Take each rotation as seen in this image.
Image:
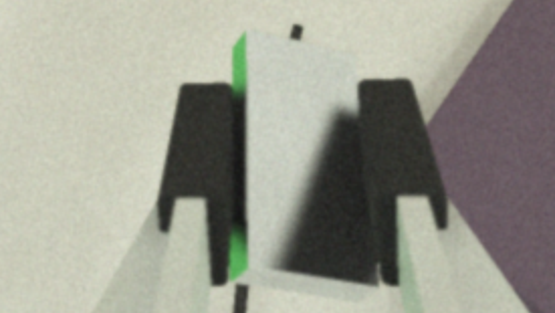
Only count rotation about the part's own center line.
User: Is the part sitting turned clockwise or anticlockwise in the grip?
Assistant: clockwise

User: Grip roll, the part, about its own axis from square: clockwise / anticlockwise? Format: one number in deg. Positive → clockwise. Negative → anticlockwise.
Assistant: 26
